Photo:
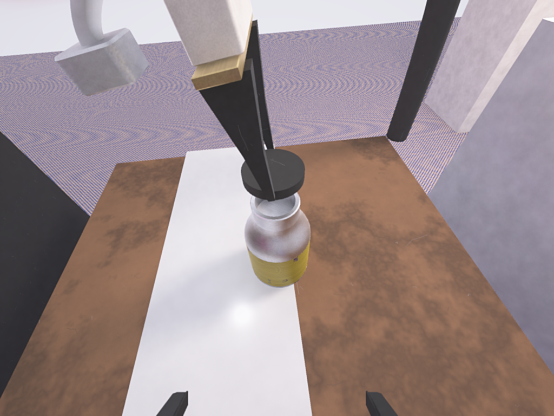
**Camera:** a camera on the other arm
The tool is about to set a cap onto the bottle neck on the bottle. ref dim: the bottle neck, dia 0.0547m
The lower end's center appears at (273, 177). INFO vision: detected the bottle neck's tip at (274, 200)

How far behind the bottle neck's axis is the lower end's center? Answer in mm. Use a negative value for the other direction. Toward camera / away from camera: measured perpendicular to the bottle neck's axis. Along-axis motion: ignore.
0
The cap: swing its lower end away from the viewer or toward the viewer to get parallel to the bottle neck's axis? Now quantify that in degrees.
Away, 0.2°
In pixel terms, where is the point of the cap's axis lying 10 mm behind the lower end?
(272, 169)
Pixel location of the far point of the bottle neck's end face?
(273, 183)
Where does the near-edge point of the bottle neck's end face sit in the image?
(276, 219)
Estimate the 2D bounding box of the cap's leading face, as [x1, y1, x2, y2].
[242, 158, 304, 200]
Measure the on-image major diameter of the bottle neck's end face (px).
48 px
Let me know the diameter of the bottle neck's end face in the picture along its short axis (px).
36 px
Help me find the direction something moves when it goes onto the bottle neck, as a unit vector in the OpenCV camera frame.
[0.04, 0.64, 0.77]
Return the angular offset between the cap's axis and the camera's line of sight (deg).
47.3°
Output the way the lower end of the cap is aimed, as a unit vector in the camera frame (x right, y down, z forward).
[0.04, 0.64, 0.77]
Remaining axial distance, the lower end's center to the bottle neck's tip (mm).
34 mm
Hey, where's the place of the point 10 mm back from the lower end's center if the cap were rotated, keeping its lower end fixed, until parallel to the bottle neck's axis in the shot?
(272, 169)
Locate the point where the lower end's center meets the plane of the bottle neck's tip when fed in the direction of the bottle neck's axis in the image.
(275, 200)
